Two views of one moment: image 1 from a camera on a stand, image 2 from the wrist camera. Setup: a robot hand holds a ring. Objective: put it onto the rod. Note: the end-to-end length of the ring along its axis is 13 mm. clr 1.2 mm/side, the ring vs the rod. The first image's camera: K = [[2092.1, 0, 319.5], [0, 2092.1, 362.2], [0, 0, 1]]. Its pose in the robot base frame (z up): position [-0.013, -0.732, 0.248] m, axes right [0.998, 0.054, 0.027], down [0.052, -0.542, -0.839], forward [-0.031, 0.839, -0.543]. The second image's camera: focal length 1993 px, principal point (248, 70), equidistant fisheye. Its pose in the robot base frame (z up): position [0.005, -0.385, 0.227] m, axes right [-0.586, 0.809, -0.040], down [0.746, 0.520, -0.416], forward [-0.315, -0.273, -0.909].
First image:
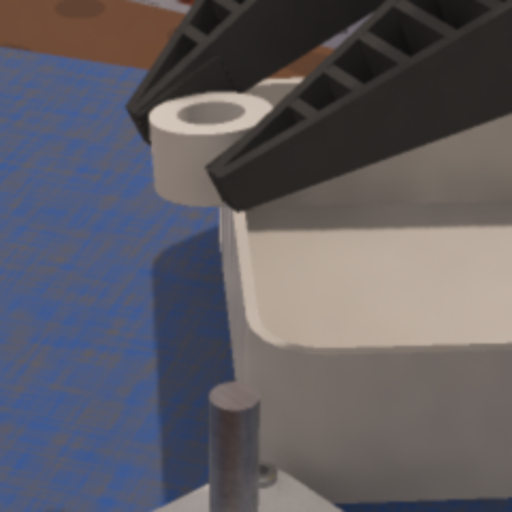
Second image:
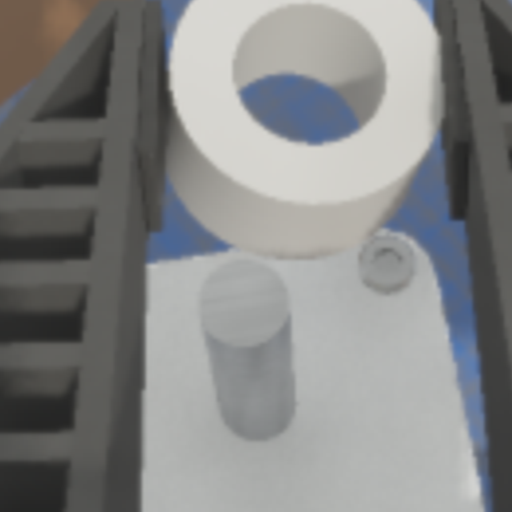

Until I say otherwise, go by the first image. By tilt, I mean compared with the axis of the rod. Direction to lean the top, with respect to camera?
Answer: Toward the camera.
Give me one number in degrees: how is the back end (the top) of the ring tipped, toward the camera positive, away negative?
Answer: -6.8°
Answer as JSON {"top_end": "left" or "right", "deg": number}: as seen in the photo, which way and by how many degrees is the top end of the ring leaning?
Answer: {"top_end": "left", "deg": 3.9}
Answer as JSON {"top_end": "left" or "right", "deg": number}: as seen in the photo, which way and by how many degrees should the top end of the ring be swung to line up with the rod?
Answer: {"top_end": "right", "deg": 3.9}
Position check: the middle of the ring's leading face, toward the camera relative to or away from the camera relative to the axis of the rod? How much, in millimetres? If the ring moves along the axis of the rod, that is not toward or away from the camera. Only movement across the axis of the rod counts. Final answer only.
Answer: Away, 4.2 mm
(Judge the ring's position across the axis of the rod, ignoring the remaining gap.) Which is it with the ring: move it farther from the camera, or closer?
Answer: Move it closer to the camera, 4.2 mm.
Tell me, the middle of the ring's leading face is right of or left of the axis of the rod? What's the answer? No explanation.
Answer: Left
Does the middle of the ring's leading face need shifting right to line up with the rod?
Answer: Yes
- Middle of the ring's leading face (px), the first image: (216, 185)
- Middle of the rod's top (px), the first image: (234, 396)
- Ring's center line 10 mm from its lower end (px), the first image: (212, 128)
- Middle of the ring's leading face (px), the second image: (289, 139)
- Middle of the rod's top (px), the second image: (243, 302)
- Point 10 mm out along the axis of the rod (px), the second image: (239, 269)
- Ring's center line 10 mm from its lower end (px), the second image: (305, 87)
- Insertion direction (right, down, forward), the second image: [0.04, 0.42, 0.91]
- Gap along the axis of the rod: 39.8 mm
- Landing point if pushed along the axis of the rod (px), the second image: (298, 295)
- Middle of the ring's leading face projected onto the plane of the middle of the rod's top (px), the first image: (216, 382)
